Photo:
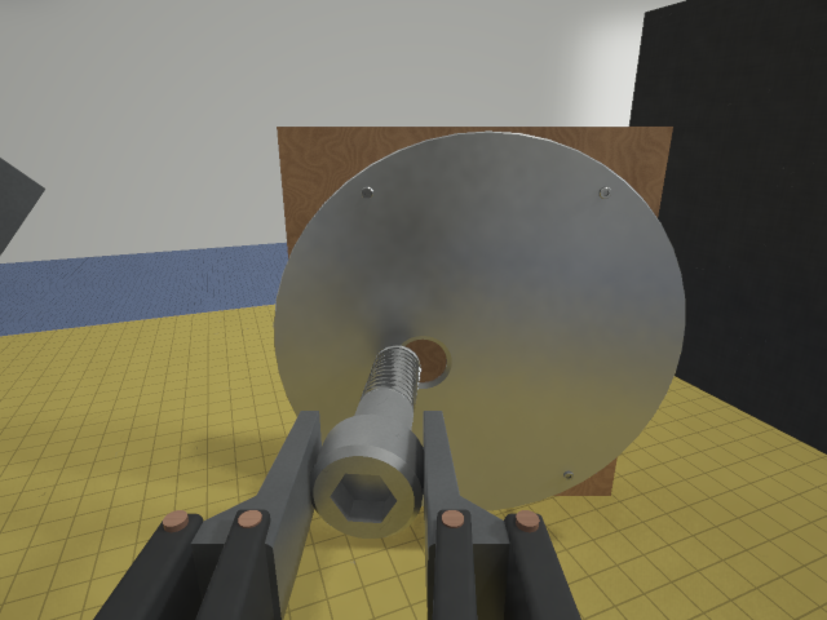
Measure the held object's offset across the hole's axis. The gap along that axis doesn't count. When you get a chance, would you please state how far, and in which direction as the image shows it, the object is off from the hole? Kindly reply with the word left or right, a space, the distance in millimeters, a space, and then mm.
left 10.4 mm

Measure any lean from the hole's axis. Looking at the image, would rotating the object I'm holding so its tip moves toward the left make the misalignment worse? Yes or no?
No

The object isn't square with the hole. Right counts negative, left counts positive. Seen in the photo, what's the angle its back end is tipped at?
4.8°
